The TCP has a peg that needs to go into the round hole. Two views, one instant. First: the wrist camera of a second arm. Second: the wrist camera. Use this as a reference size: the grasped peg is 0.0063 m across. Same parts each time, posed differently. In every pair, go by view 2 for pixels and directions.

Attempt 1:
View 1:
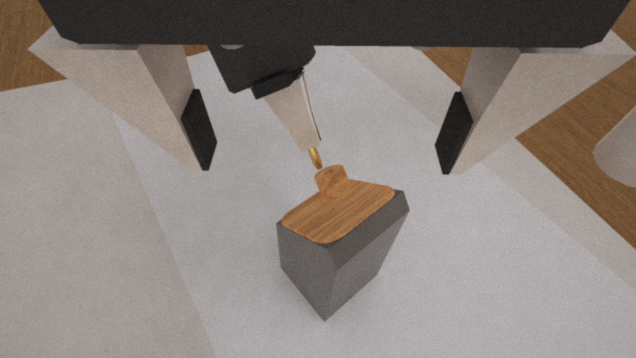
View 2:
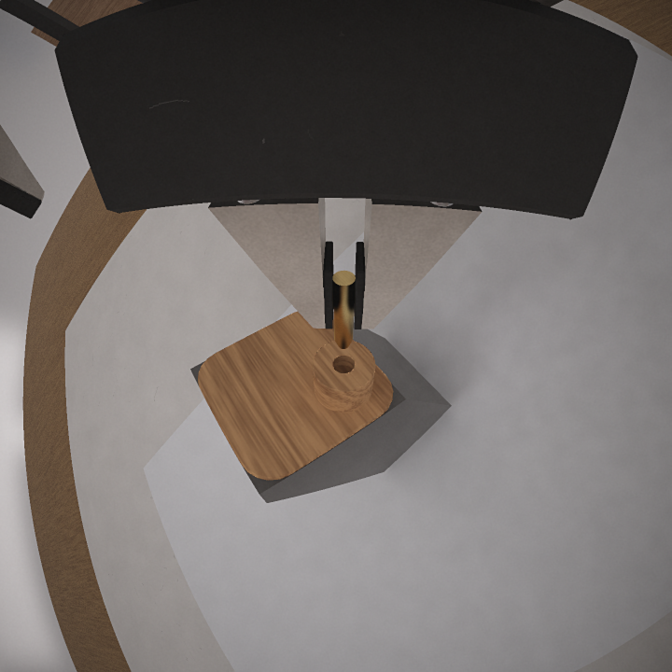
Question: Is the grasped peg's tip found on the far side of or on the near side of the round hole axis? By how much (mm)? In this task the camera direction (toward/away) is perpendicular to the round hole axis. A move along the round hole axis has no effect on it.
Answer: 5 mm to the far side

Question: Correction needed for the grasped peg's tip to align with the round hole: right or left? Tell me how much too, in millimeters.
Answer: 0 mm

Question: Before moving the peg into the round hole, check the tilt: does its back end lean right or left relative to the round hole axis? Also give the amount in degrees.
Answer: 0°

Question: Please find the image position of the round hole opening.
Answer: (343, 363)

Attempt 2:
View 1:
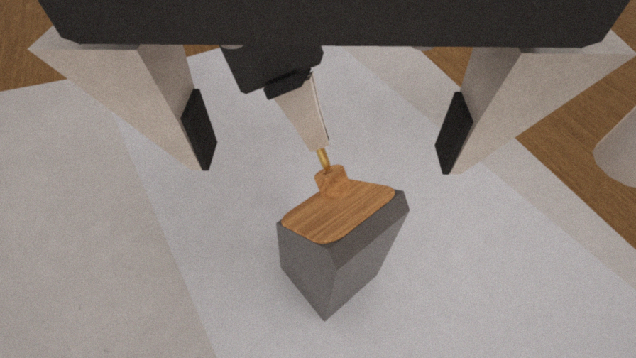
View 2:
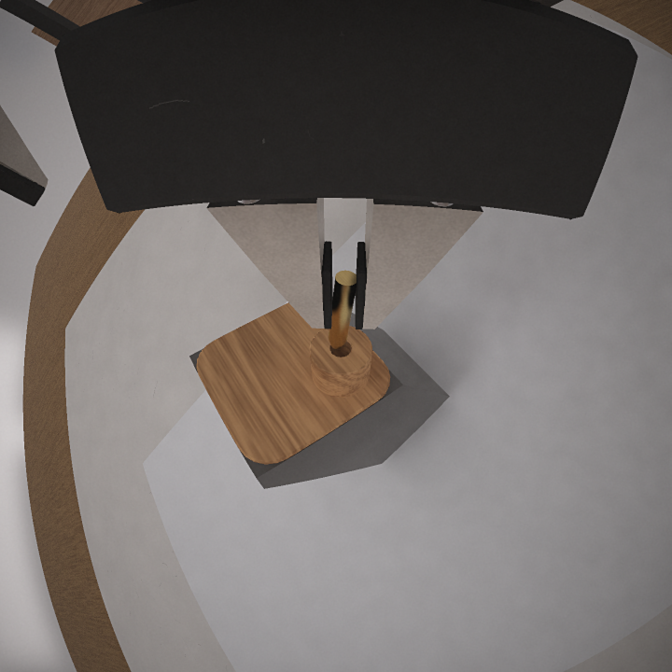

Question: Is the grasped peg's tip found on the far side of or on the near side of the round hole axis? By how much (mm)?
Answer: 0 mm

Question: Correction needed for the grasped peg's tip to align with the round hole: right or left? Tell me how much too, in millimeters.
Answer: 1 mm right

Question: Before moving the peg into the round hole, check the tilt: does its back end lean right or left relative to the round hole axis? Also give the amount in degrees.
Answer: 5° right

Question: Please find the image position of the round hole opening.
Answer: (340, 347)

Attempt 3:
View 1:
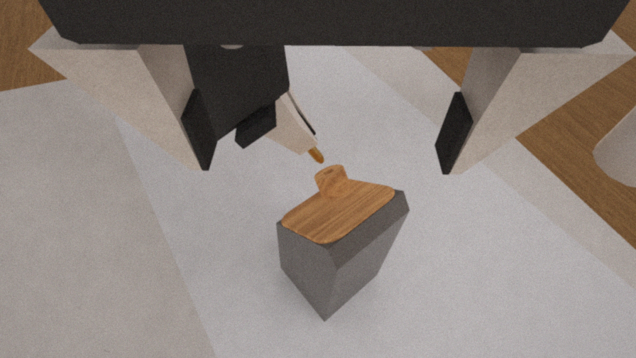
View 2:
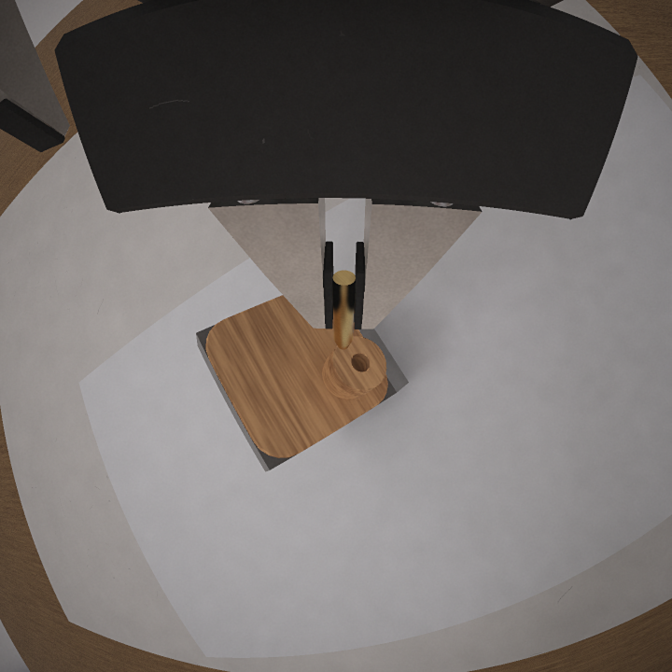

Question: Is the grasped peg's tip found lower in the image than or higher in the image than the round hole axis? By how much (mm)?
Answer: 1 mm higher

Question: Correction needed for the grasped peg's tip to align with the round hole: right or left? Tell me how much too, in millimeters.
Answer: 11 mm right

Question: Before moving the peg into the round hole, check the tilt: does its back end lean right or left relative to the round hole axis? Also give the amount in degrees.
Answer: 17° left

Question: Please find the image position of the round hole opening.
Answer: (360, 362)

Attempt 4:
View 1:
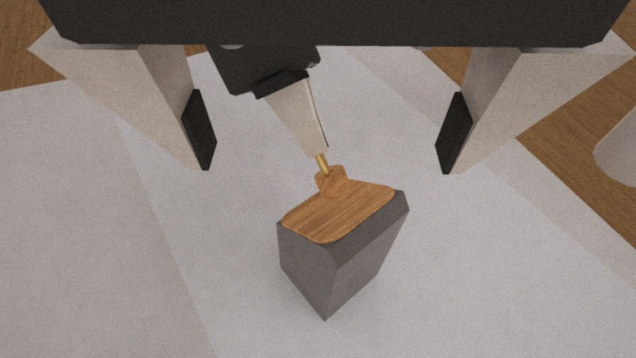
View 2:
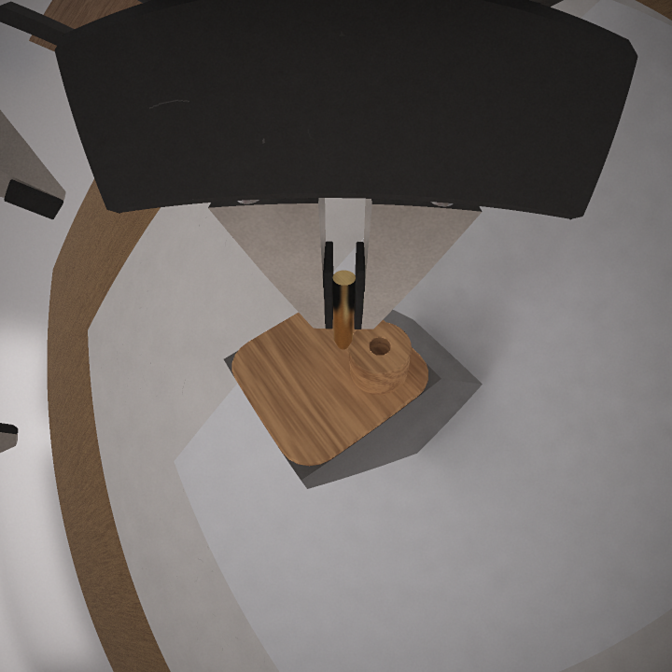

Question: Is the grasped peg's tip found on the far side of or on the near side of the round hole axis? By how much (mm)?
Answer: 0 mm

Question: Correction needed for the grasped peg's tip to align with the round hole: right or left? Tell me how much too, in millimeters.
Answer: 13 mm right

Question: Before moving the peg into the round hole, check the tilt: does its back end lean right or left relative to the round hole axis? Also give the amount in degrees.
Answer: 4° right

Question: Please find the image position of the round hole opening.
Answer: (379, 345)
